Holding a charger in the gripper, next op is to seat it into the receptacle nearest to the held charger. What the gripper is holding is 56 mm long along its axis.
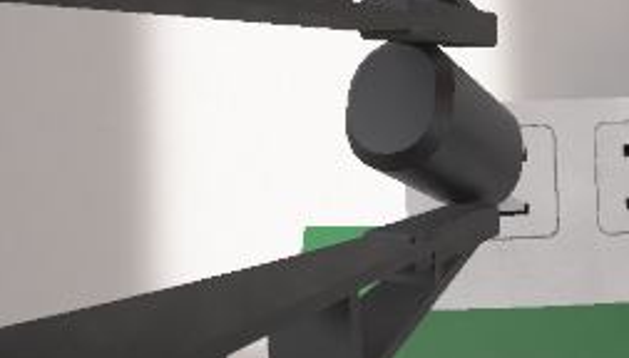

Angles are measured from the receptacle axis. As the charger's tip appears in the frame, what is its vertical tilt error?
Tip tilted down
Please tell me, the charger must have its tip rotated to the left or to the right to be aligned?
To the left.
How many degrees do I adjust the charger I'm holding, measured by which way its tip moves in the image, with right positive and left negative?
-18°
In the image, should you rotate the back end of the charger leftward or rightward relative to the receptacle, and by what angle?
Rightward, 18°
